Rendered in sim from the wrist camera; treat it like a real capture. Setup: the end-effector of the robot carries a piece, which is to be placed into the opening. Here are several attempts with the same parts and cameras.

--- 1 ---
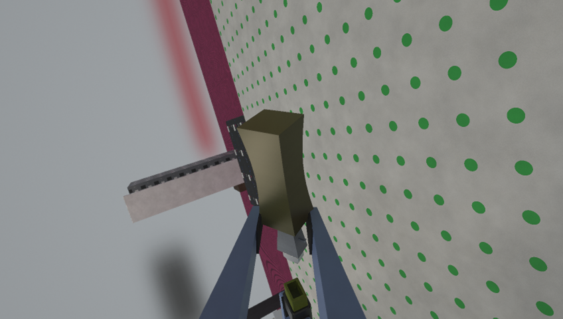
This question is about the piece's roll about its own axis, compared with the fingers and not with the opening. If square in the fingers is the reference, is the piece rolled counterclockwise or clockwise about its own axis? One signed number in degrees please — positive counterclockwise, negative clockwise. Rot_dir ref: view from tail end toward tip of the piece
-32
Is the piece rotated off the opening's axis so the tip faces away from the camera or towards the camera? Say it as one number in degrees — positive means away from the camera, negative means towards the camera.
-3
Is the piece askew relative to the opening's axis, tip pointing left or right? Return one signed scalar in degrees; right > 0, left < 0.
+1
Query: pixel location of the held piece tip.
[294, 259]
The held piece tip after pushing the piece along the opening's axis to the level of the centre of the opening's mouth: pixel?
[298, 287]

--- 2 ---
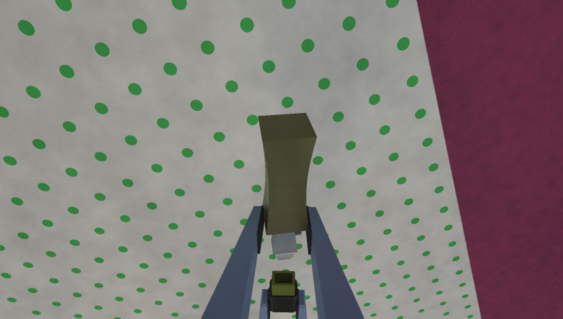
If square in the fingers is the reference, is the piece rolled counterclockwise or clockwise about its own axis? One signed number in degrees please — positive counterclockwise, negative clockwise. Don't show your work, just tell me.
+10
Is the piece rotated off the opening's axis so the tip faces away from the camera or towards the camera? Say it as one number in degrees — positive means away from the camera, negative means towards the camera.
0
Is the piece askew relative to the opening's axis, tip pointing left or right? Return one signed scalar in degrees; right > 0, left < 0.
0
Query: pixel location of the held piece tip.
[283, 256]
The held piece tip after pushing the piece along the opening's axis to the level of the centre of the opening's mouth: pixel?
[283, 274]

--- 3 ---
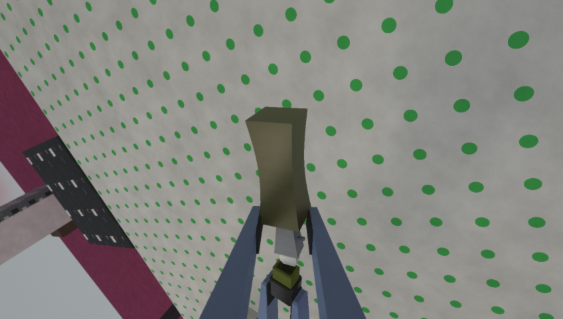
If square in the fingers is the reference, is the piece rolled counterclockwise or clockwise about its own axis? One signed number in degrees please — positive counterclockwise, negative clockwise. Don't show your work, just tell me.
-21
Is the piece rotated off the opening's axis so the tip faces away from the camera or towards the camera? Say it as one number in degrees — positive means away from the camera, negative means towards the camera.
-10
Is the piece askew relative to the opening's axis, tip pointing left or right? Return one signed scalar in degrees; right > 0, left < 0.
+5
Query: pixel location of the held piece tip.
[290, 262]
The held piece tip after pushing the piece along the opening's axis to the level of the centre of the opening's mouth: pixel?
[289, 277]

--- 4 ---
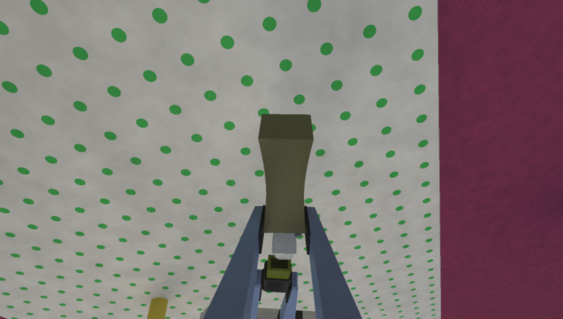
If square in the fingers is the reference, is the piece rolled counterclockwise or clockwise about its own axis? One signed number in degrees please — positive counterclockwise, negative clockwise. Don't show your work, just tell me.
0
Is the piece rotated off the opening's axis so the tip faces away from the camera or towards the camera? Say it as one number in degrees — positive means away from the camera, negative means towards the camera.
-8
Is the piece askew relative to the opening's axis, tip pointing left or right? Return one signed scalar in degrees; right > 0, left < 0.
+7
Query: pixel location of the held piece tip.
[284, 256]
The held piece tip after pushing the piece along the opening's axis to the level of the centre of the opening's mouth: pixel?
[282, 265]

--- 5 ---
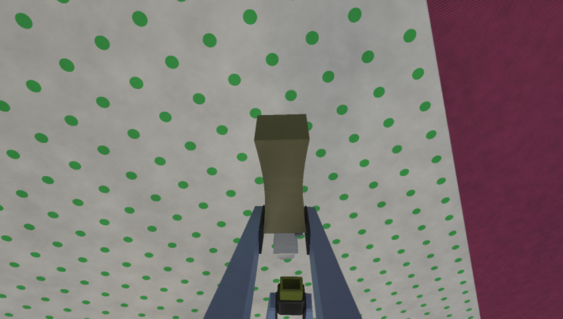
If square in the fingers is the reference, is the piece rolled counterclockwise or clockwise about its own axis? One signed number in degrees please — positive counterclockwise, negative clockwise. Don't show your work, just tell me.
+1
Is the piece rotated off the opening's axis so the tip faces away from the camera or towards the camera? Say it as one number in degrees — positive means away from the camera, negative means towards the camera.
-3
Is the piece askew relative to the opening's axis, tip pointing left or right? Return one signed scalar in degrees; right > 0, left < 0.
+2
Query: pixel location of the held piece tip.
[285, 256]
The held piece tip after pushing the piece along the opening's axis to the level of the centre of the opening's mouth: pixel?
[285, 277]

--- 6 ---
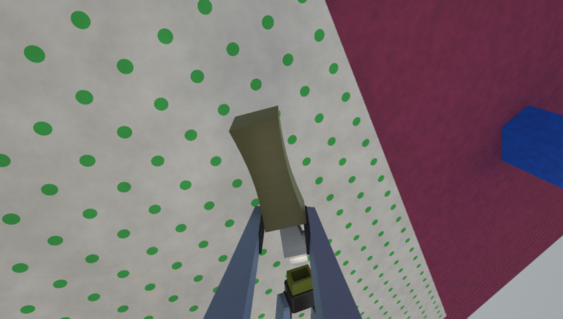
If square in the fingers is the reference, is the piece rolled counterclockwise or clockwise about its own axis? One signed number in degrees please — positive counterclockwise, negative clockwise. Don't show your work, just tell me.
+2
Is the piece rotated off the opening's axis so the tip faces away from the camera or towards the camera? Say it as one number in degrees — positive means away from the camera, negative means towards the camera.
-9
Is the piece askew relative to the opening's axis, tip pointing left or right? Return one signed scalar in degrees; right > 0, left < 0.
+13
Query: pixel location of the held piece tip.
[300, 261]
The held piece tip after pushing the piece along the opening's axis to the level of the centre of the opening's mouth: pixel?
[300, 276]

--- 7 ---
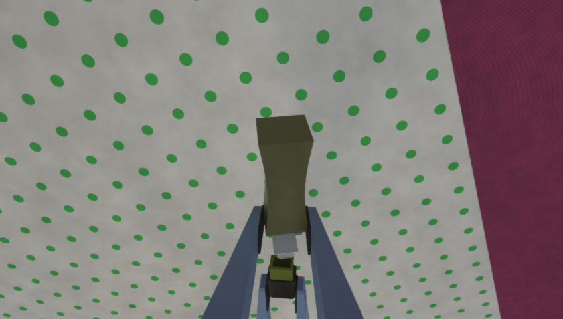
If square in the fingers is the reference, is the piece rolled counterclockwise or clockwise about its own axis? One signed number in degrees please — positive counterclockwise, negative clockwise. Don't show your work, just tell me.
+8
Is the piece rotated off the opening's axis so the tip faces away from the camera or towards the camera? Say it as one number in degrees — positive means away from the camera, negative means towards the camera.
+2
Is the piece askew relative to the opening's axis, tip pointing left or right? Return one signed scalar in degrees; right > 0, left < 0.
0
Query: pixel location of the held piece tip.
[285, 255]
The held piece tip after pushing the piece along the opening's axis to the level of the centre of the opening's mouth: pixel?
[285, 262]
